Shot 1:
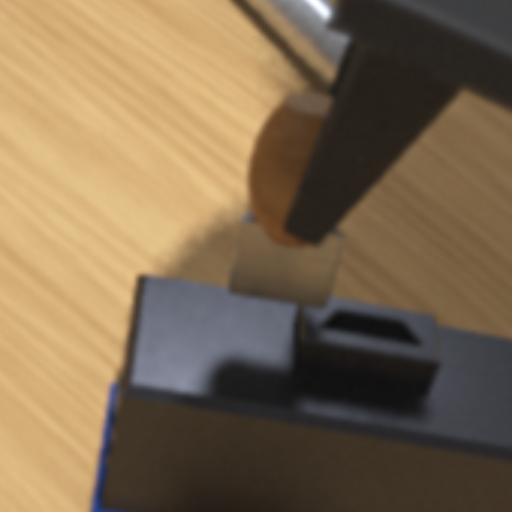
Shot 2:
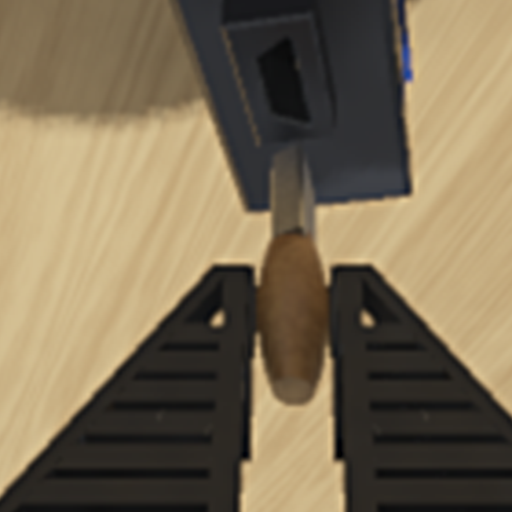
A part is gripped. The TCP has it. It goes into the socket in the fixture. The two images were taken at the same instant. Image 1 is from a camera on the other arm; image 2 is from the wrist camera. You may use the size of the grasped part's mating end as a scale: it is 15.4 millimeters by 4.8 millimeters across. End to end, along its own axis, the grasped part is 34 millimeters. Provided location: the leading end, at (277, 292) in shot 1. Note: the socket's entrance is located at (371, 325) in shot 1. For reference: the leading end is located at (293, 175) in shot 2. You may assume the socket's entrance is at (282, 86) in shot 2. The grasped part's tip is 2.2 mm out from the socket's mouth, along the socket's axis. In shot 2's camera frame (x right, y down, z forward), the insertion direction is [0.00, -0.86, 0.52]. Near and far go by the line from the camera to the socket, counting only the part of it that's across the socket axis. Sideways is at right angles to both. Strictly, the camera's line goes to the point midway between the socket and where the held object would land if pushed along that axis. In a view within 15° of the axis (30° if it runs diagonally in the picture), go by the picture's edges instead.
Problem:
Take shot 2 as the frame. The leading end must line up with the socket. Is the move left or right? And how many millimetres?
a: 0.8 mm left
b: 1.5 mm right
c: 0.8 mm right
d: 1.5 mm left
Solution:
d
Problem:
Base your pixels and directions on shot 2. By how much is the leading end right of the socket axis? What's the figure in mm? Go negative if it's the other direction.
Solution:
1.5
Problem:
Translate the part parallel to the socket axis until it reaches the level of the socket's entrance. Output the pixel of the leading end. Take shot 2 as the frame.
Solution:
(293, 163)
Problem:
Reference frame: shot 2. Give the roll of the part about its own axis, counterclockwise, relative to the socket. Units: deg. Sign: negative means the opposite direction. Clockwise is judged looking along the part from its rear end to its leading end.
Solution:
-2
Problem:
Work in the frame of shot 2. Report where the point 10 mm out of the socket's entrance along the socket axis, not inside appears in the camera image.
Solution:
(281, 143)
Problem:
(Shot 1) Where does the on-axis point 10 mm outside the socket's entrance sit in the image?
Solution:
(387, 277)
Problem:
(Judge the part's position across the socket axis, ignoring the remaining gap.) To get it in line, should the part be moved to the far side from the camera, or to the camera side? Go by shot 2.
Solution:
To the camera side, 15.3 mm.
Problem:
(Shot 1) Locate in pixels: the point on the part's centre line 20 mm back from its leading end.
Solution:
(299, 187)
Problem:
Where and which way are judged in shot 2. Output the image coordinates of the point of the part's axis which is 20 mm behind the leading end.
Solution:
(293, 294)
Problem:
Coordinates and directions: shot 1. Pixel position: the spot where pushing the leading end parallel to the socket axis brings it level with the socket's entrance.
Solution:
(274, 303)
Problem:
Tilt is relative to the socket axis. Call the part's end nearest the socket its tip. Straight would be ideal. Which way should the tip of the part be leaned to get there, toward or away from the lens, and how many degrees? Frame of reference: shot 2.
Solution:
Away from the lens, 2°
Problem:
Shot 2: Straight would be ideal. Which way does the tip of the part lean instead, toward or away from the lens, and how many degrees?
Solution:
Toward the lens, 2°
